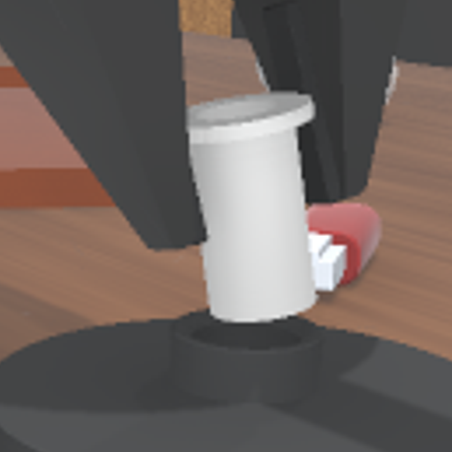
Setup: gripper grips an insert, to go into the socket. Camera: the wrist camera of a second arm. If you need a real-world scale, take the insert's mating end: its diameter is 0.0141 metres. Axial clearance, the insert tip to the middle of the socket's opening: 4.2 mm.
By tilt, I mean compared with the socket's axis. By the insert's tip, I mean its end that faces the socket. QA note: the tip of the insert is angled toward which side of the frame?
Right
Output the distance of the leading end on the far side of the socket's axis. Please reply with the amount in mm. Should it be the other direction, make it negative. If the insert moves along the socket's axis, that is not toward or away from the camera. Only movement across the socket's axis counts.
-2.7
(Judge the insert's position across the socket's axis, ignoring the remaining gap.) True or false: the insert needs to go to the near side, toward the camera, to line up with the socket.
False
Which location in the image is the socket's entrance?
[246, 327]
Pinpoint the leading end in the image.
[262, 304]
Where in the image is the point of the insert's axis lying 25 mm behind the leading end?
[238, 122]
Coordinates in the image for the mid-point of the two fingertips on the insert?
[258, 223]
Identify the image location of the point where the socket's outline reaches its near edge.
[245, 343]
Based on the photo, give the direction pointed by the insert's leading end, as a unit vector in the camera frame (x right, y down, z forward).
[0.18, 0.94, 0.28]
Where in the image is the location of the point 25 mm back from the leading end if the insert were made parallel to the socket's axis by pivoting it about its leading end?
[272, 118]
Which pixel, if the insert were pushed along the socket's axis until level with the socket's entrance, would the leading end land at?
[261, 333]
